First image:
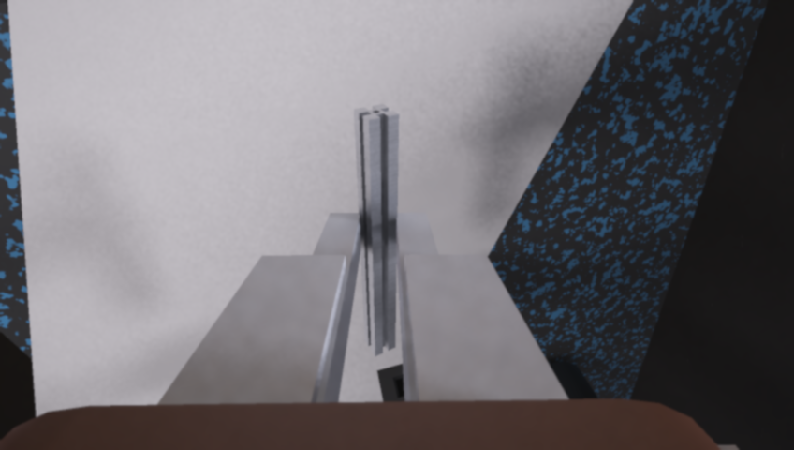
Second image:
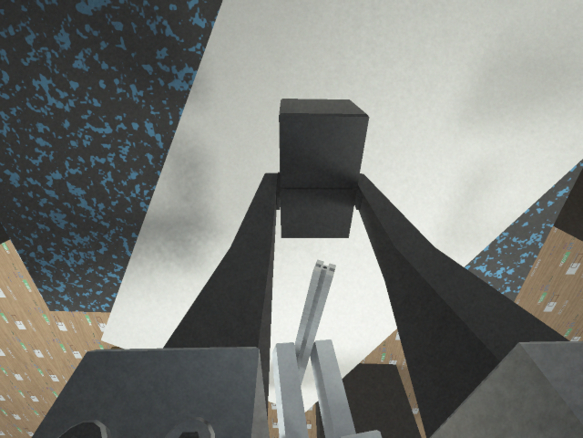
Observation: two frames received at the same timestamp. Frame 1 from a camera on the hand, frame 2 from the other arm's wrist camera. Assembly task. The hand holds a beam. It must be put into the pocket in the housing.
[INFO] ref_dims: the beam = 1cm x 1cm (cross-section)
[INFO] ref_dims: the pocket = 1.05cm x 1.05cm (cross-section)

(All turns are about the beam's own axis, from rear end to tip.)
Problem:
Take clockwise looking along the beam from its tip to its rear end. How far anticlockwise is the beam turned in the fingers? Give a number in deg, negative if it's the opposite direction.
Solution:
-29
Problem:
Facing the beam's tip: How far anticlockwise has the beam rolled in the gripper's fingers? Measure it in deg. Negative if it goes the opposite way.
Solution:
-29
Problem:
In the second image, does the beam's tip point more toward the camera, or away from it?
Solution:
Toward
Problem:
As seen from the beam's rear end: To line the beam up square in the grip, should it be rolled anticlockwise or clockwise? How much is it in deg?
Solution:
29° clockwise
